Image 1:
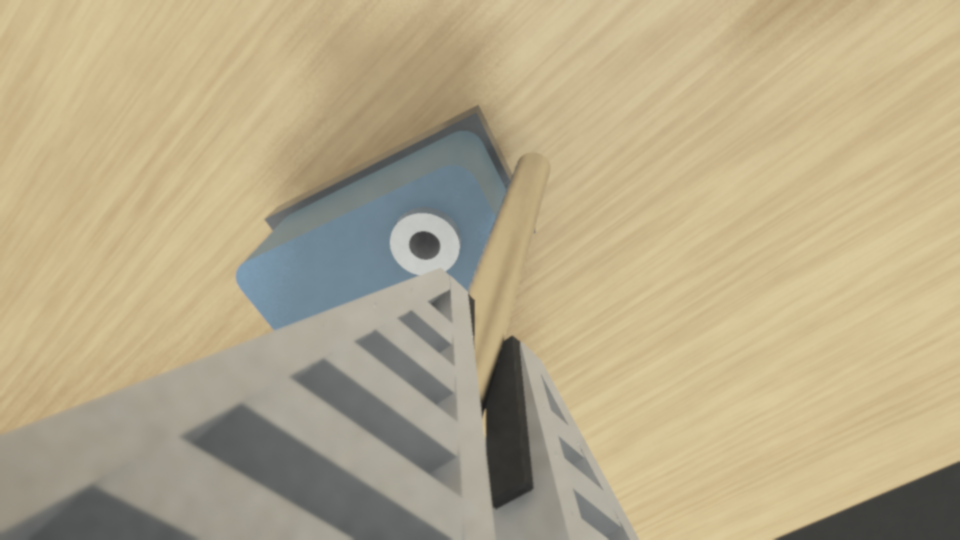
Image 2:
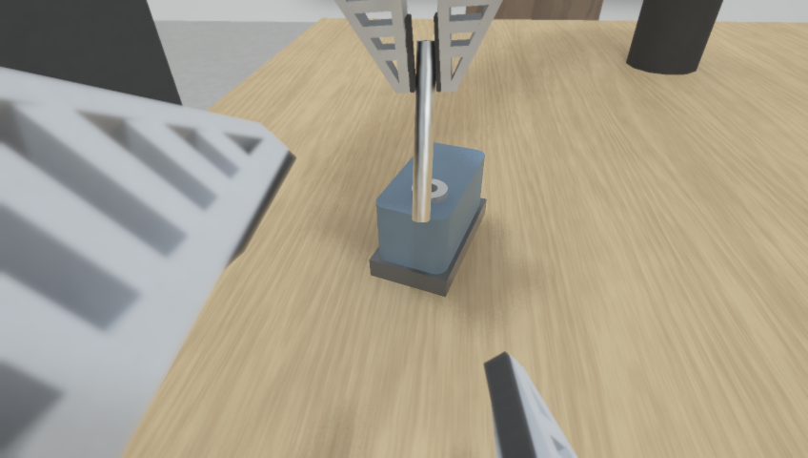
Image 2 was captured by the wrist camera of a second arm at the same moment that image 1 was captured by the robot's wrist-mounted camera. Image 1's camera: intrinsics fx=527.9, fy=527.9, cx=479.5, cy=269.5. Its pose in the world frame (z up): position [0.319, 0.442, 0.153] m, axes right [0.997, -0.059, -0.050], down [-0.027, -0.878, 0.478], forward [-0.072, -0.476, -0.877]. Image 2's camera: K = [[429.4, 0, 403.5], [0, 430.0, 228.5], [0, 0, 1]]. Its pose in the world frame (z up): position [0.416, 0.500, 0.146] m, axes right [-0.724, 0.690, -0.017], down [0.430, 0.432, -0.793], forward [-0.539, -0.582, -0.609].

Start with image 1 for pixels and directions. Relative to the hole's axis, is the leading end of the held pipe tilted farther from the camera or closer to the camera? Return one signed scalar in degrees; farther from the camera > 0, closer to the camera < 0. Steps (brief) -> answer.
If it were straight, the held pipe would be seen about 18° from end-on
It's seen about 28° from end-on
Its rear end leans 28 - 18 = 10° farther from the camera, so its leading end points closer to the camera
Answer: -10
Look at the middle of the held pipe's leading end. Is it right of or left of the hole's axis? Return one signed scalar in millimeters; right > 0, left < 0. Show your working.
Leading end at (533,168), hole at (424,245)
Gap along the axis ≈ 5.7 mm
Pushed straight in, it lands at (532,159)
Its miss has a component of 93.2 px right
Scale that way ≈ 4.56 px/mm
Offset = 93.2 / 4.56 = 20.4 mm
Answer: 20.4
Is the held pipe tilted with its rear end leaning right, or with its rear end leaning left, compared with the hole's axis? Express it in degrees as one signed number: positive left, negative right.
9
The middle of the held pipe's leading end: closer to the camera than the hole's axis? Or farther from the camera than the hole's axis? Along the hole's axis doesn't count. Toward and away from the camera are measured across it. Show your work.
Image 1: leading end at (533,168), hole at (424,245)
Image 2: leading end at (421,219), hole at (429,187)
Let g be the gap along the axis, d the offset away from image 1's camera, and s the offset to the right in image 1
s ≈ 20.5 mm
In image 1 it looks -21.4 mm out along the axis: 0.46 g + 0.87 d - 0.16 s = -21.4
In image 2 it looks -11.8 mm out along the axis: 0.85 g + 0.43 d - 0.31 s = -11.8
Solving: g = 5.6 mm, d = -23.8 mm
Answer: closer
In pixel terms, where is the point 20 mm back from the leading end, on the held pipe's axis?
(515,221)
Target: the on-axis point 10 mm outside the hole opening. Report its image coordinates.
(418,266)
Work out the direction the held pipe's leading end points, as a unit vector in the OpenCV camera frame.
[0.23, -0.60, 0.77]
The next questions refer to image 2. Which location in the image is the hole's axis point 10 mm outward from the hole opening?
(430,168)
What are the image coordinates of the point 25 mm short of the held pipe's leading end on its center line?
(423,153)
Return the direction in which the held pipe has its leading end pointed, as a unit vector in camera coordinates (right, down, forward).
[-0.02, 0.92, 0.40]
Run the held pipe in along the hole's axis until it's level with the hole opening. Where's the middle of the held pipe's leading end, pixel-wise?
(420,230)
